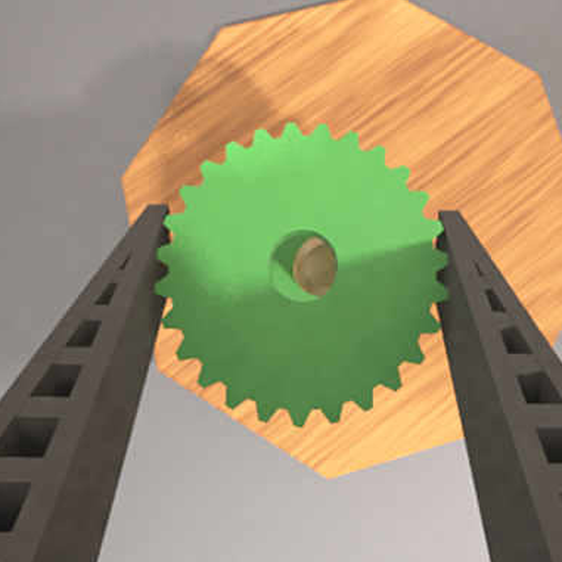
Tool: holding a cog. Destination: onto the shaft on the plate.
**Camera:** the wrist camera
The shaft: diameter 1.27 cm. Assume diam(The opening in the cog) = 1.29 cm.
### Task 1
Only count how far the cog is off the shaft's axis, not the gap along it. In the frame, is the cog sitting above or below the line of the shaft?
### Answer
Below
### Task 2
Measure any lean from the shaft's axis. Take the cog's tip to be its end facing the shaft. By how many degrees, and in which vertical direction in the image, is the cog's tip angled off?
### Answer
3.3° down
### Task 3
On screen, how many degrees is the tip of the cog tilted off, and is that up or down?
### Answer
3.3°, down
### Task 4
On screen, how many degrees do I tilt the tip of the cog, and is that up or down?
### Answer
3.3°, up
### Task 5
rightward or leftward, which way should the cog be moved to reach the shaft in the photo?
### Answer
rightward
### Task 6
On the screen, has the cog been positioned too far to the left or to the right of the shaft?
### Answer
It has been positioned too far to the left.
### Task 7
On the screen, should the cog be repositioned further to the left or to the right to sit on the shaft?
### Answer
It should be repositioned further to the right.
